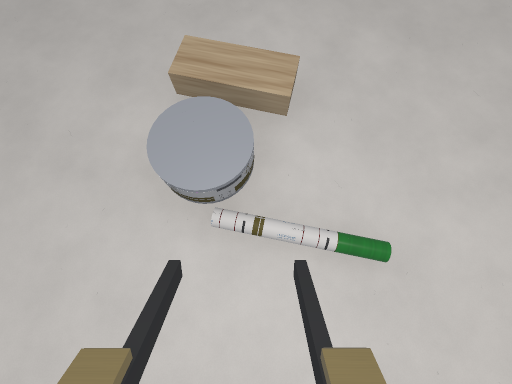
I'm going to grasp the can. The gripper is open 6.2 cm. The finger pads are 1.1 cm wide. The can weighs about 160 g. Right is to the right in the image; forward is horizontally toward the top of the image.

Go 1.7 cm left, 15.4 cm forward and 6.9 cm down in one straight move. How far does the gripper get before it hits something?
About 6.9 cm
